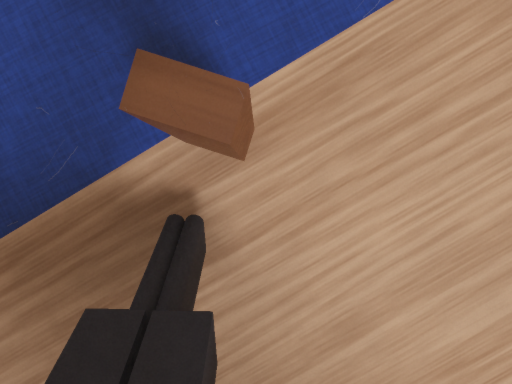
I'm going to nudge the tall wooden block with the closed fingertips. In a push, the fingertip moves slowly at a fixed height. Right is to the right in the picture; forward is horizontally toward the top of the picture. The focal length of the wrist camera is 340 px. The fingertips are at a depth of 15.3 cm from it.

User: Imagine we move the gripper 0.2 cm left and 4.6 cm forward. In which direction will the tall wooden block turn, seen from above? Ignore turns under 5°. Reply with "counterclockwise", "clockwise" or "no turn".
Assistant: clockwise
